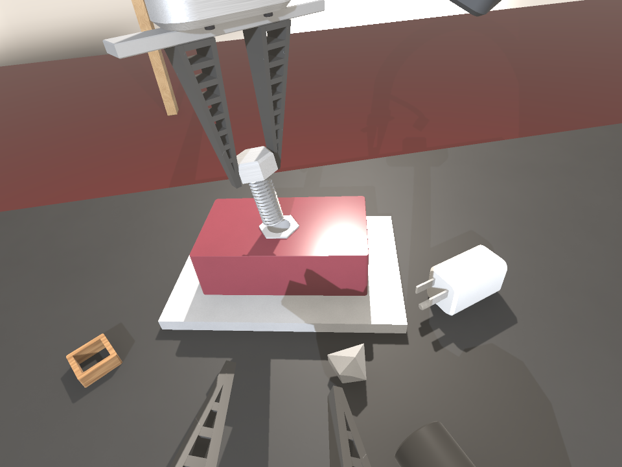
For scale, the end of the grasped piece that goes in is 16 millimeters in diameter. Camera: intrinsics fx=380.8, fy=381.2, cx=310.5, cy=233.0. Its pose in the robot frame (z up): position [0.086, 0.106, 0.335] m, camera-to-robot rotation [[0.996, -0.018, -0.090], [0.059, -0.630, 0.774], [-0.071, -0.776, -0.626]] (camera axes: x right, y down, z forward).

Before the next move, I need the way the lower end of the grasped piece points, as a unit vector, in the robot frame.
[0.15, -0.04, -0.99]

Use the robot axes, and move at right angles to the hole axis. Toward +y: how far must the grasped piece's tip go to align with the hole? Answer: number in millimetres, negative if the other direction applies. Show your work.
Move to the right ≈ 3.1 mm, along [0.97, 0.22, 0.00]
Move further from the camera ≈ -0.1 mm, along [-0.22, 0.97, 0.00]
y: 3.1 × 0.22 + -0.1 × 0.97 = 0.6 mm
Final answer: +0.6

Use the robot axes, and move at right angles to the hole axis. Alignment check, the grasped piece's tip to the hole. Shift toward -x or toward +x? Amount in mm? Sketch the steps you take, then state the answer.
Move to the right ≈ 3.1 mm, along [0.97, 0.22, 0.00]
Move further from the camera ≈ -0.1 mm, along [-0.22, 0.97, 0.00]
x: 3.1 × 0.97 + -0.1 × -0.22 = 3.0 mm
Final answer: 3.0 mm +x

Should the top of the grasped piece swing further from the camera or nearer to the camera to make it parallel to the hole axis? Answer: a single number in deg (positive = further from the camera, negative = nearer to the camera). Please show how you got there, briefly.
If it were straight, the grasped piece would be seen about 54° from end-on
It's seen about 58° from end-on
Its top leans 58 - 54 = 4° further from the camera, so its lower end points nearer to the camera
Final answer: -4

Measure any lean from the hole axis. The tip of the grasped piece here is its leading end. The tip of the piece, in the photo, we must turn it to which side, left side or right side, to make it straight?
left

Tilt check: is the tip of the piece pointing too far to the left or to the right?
right

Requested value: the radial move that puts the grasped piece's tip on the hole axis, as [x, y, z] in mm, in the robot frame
[3.1, 0.6, 0.0]

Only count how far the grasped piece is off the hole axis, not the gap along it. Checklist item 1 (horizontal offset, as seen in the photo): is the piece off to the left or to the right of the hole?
Left

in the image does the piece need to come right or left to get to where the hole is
right
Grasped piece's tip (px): (273, 220)
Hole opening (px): (278, 225)
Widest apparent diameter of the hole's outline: 23 px
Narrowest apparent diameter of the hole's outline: 14 px
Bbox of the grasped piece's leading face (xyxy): [263, 214, 283, 226]
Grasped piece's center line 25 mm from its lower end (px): (263, 190)
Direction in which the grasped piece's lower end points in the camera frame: [0.22, 0.79, 0.58]
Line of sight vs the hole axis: 53°
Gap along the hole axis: 5.7 mm
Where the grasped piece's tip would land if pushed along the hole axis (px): (274, 226)
